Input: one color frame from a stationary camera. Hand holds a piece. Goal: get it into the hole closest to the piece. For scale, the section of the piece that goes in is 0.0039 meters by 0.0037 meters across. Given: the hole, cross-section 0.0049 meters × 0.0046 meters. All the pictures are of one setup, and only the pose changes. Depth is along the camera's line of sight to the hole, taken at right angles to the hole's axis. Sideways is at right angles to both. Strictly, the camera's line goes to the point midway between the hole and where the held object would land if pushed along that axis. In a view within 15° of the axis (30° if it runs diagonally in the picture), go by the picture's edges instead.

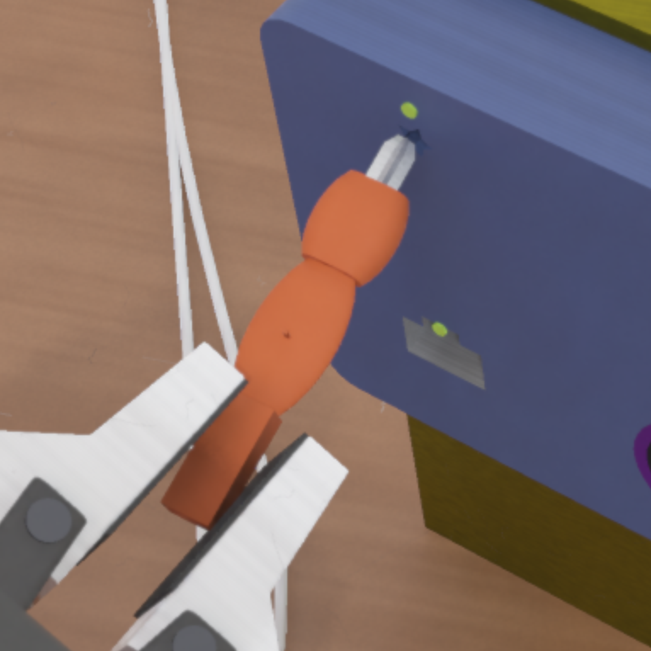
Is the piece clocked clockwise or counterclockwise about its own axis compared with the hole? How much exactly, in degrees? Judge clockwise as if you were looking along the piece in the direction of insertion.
Clockwise, 8.5 degrees
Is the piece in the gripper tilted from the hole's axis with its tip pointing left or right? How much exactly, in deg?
Left, 12.3 degrees
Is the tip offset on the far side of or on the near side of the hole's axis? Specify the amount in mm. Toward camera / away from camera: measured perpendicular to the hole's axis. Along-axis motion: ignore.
Near side, 1.6 mm
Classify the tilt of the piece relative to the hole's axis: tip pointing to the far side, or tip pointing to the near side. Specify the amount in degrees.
Near side, 14.5 degrees

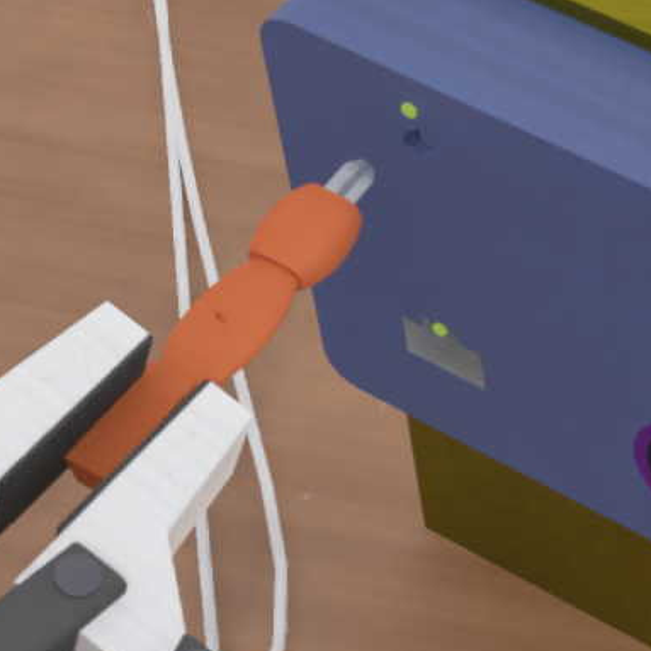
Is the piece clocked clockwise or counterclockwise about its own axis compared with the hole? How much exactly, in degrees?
Counterclockwise, 1.4 degrees
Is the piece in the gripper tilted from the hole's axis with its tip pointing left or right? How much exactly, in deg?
Left, 1.7 degrees
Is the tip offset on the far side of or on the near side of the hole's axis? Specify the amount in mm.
Far side, 3.1 mm
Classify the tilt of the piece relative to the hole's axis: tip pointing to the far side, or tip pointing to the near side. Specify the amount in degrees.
Near side, 2.6 degrees

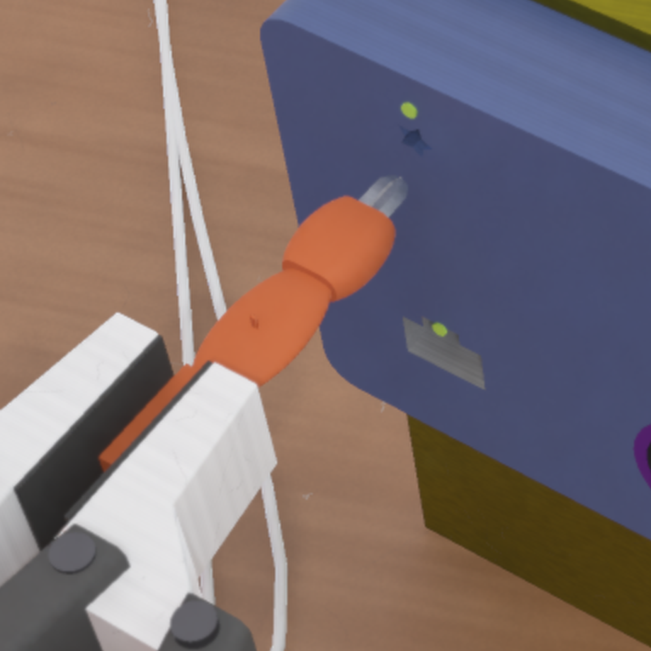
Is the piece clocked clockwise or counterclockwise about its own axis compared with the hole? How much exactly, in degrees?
Counterclockwise, 0.6 degrees
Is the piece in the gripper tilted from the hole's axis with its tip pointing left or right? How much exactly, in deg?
0.0 degrees
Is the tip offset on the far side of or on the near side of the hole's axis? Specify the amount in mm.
Far side, 3.6 mm
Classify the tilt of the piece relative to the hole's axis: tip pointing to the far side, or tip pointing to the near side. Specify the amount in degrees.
0.0 degrees

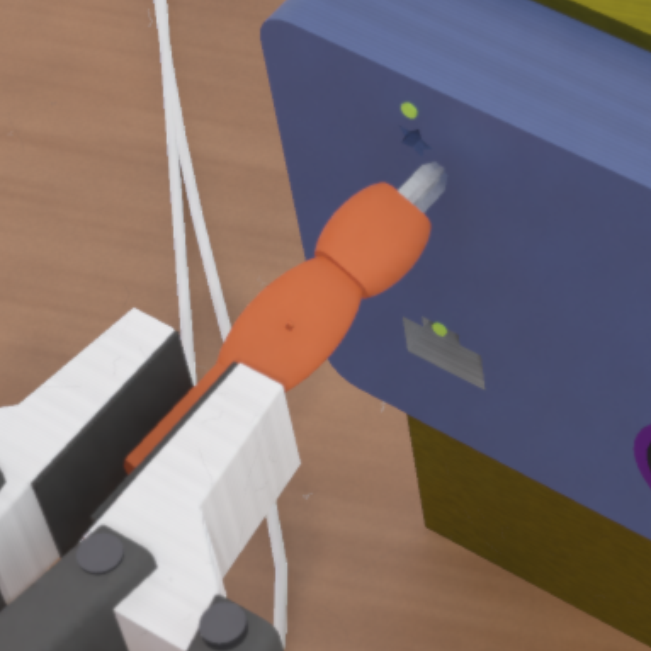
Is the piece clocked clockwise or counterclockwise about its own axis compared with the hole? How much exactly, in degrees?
Clockwise, 25.5 degrees
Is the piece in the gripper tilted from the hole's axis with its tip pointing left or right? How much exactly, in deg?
Right, 0.8 degrees
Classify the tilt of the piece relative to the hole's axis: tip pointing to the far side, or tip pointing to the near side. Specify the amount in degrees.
Near side, 8.0 degrees

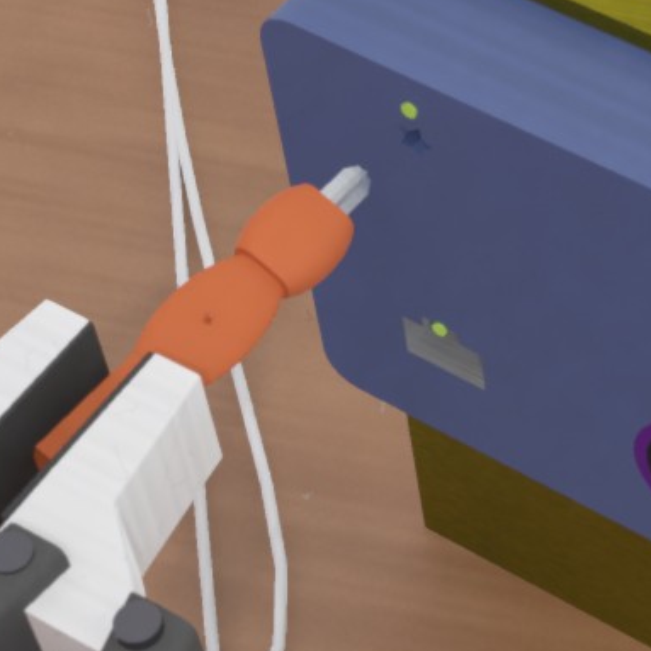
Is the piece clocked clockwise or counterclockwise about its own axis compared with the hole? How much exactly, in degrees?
Clockwise, 22.1 degrees
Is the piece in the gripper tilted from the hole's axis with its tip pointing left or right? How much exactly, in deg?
Right, 2.3 degrees
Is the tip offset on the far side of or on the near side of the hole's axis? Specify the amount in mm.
Near side, 2.4 mm

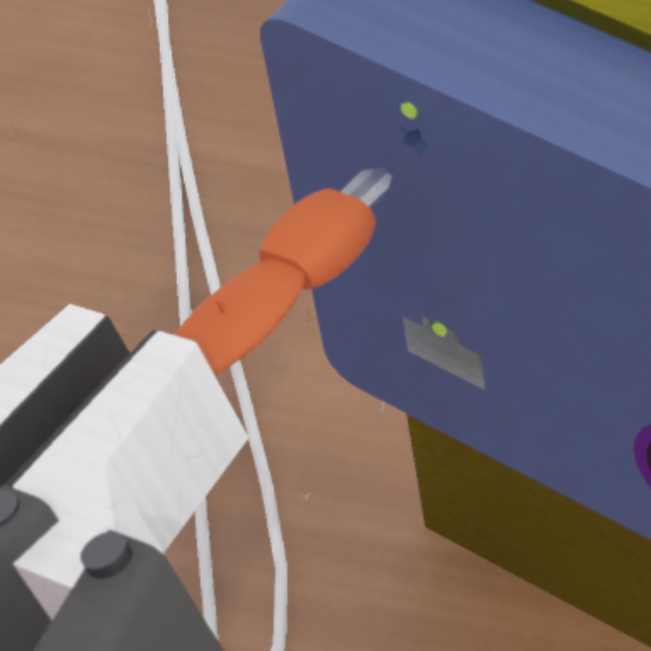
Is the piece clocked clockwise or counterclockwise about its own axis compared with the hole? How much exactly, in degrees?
Counterclockwise, 14.5 degrees
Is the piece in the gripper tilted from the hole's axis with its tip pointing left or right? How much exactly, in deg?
Right, 2.7 degrees
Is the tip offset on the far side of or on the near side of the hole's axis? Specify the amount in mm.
0.0 mm
